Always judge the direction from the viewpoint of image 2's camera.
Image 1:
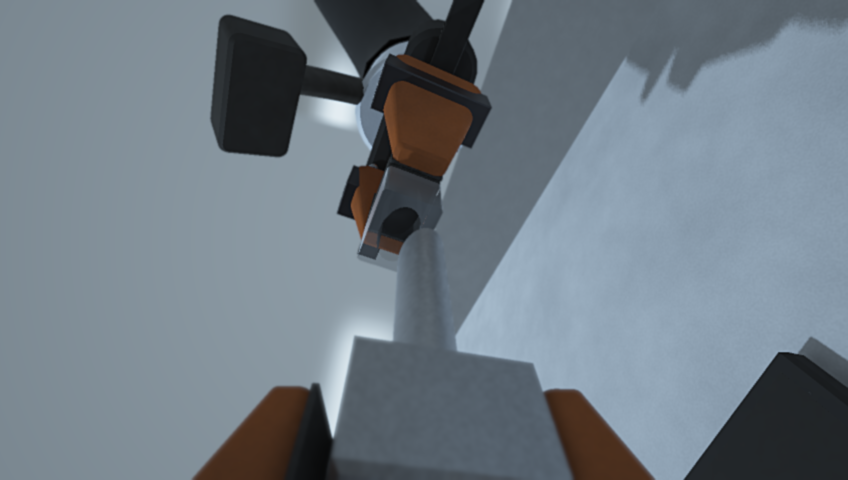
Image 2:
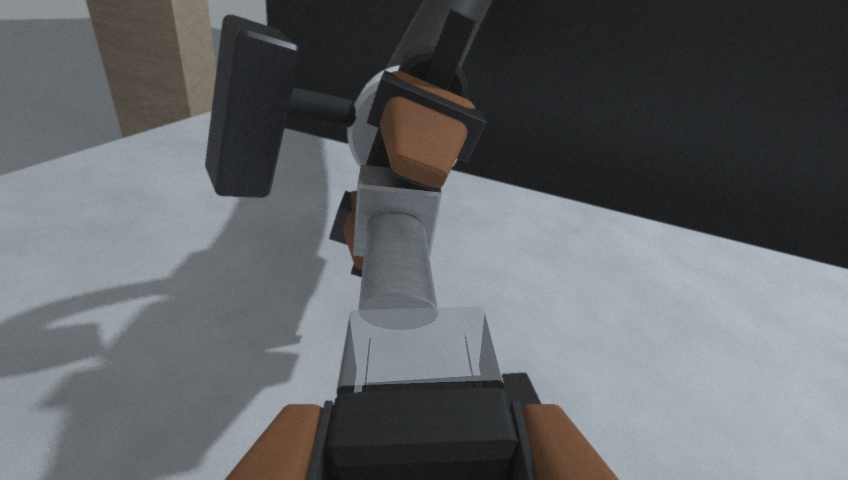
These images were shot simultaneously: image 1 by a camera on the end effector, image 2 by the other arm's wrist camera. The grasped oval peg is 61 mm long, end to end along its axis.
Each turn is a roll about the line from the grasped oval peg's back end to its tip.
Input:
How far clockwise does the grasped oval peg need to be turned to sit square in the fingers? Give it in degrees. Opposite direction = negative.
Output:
13.6
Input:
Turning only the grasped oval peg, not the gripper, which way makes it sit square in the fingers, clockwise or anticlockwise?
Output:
clockwise
